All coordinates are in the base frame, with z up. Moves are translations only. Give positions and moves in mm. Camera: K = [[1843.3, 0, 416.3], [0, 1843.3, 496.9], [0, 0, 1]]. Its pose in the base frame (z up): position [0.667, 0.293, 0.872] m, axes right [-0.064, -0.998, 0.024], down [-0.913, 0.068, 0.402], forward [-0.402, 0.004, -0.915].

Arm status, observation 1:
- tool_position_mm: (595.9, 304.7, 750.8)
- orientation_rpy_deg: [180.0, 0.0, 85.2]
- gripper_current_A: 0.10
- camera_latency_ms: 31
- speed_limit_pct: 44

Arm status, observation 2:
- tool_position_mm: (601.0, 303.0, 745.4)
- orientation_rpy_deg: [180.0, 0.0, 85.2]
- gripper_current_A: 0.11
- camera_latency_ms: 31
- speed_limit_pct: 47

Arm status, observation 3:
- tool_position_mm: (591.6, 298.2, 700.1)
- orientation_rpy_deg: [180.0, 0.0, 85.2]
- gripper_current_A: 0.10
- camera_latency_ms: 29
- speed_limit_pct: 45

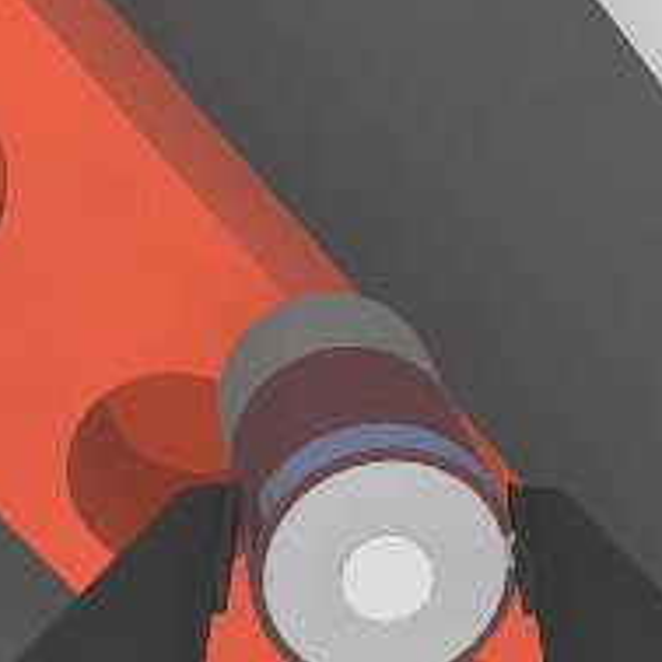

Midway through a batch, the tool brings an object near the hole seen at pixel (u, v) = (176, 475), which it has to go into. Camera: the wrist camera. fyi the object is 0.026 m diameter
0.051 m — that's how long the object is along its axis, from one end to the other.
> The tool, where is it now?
(591.6, 298.2, 700.1)

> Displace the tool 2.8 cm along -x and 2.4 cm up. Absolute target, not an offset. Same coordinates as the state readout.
(563.6, 298.2, 724.1)

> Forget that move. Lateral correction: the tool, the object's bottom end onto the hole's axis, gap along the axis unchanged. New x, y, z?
(581.2, 317.8, 700.1)

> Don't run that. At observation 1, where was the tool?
(595.9, 304.7, 750.8)
